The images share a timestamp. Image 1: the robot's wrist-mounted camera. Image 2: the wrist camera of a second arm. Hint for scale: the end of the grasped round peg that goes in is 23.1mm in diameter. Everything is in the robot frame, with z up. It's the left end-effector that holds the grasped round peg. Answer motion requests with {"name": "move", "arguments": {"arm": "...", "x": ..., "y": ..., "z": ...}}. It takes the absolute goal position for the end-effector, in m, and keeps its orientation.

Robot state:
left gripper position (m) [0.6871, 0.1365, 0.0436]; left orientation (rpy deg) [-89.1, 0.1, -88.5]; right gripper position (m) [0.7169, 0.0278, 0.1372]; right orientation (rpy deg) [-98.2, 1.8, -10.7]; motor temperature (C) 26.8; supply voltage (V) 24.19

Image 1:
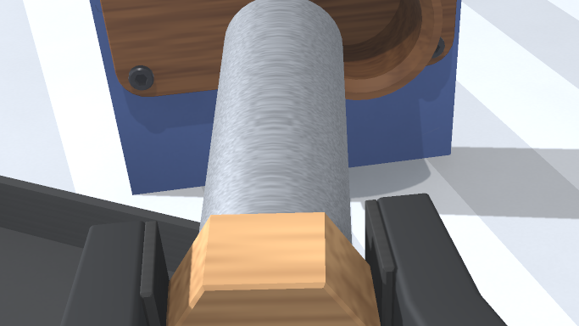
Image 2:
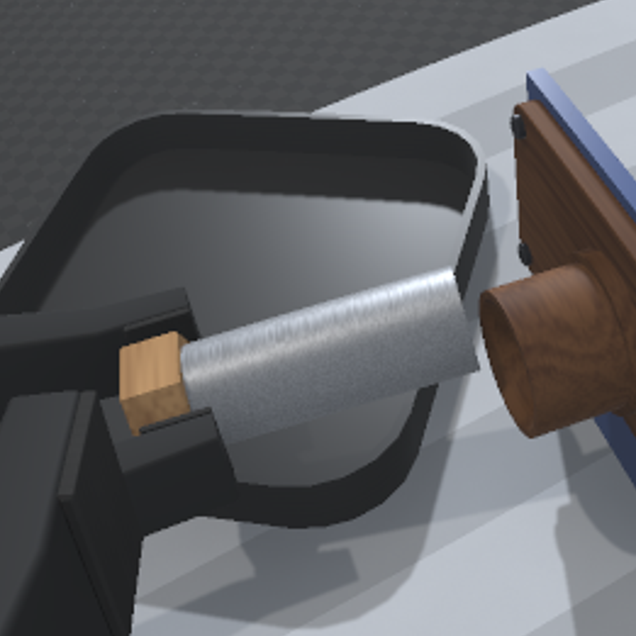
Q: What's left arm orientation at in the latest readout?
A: [-89.1, 0.1, -88.5]
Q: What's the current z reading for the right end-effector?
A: 0.1372 m
